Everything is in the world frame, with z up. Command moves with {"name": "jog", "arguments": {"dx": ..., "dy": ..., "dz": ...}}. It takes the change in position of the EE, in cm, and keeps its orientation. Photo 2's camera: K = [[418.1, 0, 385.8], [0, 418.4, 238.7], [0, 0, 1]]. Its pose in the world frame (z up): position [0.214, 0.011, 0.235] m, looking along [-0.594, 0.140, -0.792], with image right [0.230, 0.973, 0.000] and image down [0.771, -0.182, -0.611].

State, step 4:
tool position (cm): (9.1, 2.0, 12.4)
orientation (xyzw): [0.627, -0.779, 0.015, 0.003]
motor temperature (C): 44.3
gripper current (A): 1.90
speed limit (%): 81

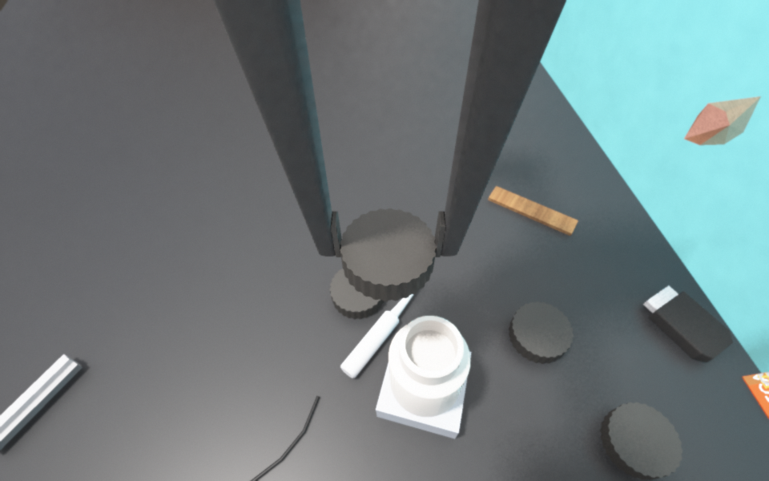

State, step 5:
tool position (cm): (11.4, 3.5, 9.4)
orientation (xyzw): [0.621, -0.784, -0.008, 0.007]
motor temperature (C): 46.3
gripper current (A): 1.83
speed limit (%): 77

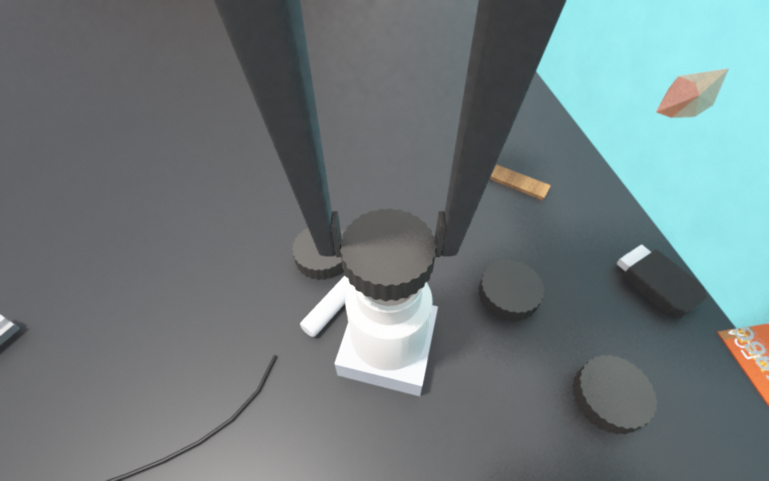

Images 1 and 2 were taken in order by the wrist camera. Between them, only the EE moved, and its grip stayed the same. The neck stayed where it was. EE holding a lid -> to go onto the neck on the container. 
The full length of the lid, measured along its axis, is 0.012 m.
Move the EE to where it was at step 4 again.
{"name": "jog", "arguments": {"dx": -2.3, "dy": -1.5, "dz": 3.0}}
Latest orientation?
[0.621, -0.784, -0.008, 0.007]
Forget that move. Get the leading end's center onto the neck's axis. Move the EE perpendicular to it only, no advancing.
{"name": "jog", "arguments": {"dx": 0.0, "dy": 0.1, "dz": 0.0}}
